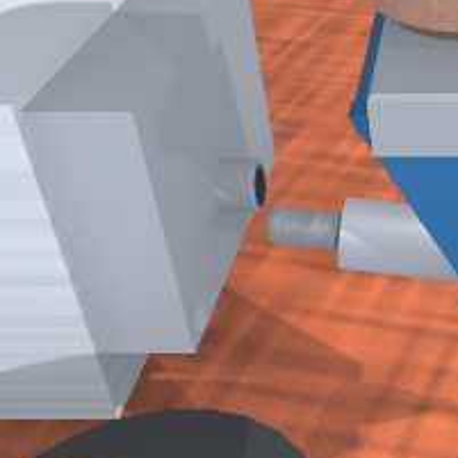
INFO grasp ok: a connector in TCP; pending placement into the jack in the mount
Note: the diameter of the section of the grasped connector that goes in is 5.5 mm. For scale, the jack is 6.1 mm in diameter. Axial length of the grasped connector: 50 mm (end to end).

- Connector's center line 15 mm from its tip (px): x=370, y=235
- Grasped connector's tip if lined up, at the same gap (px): x=316, y=186
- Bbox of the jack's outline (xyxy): [255, 169, 264, 202]
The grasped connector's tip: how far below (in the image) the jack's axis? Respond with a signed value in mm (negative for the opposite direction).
6
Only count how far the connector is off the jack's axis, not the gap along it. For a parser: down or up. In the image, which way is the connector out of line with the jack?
down
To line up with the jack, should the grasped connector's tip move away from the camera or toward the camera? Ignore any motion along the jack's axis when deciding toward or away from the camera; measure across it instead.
Away
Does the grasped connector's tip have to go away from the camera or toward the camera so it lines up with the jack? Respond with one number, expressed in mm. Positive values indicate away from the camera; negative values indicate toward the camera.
35
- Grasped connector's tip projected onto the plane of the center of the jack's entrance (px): x=198, y=223
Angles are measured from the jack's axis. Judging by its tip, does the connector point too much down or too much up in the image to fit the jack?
up
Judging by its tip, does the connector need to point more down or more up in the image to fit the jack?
down
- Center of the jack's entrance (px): x=260, y=186
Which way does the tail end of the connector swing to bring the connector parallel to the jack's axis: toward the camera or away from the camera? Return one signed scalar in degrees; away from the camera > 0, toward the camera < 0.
-4
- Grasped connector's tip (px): x=268, y=223
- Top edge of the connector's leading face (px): x=269, y=210
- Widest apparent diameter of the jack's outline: 33 px
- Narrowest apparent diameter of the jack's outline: 9 px
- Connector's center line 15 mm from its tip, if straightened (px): x=370, y=223
